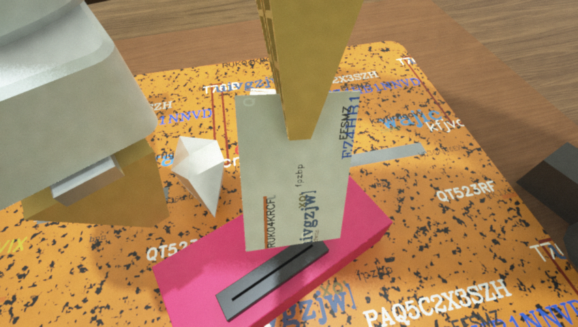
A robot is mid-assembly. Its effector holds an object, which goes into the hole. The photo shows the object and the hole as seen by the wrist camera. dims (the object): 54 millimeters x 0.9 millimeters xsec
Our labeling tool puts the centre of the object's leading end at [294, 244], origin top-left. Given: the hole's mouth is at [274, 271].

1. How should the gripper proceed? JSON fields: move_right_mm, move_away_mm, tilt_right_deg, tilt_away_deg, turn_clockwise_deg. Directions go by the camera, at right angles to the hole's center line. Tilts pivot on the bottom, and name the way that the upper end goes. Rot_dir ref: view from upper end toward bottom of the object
{"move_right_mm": -12.9, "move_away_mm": -9.7, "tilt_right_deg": -5, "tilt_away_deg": -26, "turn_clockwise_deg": -21}

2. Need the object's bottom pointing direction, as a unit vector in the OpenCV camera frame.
[-0.02, 0.88, 0.47]

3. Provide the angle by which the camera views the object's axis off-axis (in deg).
44

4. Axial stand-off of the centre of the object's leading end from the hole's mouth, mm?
Unclear from nearly end-on: roughly 9 to 27 mm. A side view would help.

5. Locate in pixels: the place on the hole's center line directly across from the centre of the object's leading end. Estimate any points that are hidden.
[273, 264]

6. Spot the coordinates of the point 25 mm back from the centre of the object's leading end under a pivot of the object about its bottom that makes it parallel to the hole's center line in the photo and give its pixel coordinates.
[294, 227]

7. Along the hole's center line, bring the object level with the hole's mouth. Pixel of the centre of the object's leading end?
[294, 251]

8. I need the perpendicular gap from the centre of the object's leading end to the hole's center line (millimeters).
16.1
